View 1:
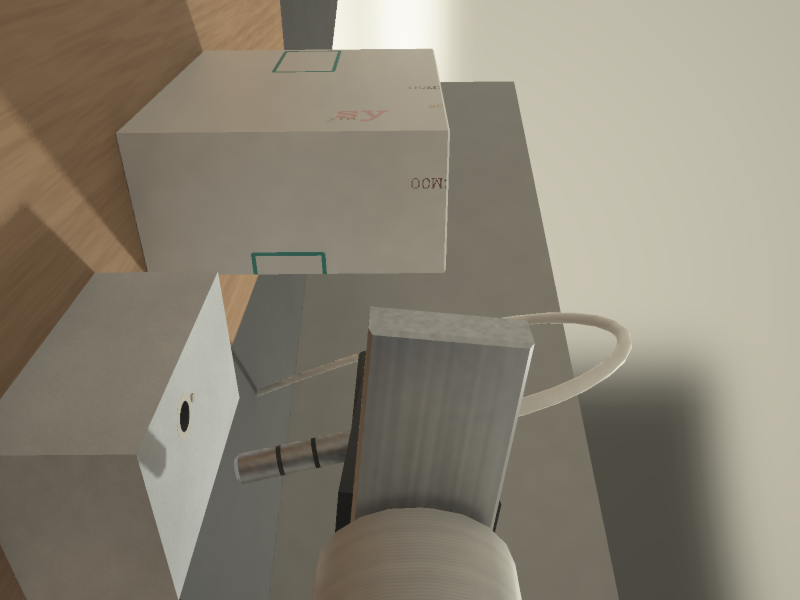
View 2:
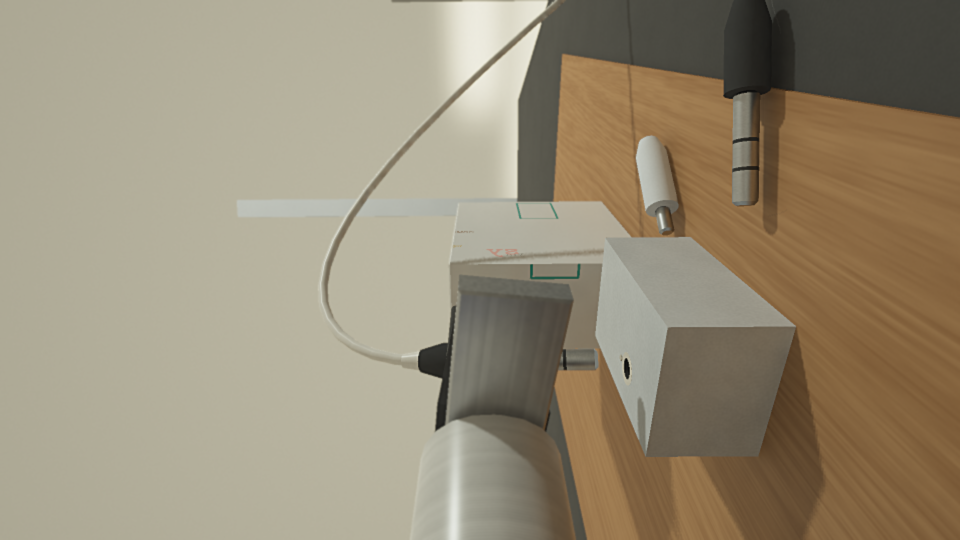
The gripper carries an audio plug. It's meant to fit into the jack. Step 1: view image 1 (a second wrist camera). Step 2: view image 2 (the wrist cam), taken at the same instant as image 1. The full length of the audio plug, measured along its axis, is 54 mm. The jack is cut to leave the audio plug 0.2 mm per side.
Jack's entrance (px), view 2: (626, 368)
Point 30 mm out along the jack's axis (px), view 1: (324, 415)
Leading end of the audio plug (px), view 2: (597, 359)
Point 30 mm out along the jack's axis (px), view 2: (531, 369)
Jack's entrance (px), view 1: (184, 416)
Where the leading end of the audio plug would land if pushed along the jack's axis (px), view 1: (182, 470)

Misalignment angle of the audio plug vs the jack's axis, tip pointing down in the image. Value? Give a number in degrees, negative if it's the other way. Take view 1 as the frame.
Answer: 11.6

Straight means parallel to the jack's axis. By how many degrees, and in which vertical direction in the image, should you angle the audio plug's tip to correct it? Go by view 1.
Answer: 11.6° up
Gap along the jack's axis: 1.15 cm
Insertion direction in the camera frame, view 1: [-1.00, 0.01, 0.00]
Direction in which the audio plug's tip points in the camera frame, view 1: [-0.98, 0.20, -0.08]

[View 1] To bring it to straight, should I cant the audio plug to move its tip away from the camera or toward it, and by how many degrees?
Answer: Tip away from the camera, 2.4°

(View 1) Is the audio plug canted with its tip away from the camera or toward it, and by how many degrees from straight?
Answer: Tip toward the camera, 2.4°
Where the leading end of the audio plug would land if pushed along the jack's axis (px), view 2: (637, 359)
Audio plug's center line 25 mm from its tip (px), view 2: (513, 360)

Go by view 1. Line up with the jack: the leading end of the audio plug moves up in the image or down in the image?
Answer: Up
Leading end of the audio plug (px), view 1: (236, 470)
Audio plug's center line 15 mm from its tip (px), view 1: (306, 454)

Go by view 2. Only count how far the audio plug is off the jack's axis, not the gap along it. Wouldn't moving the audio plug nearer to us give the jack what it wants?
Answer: No

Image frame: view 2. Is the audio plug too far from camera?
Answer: No
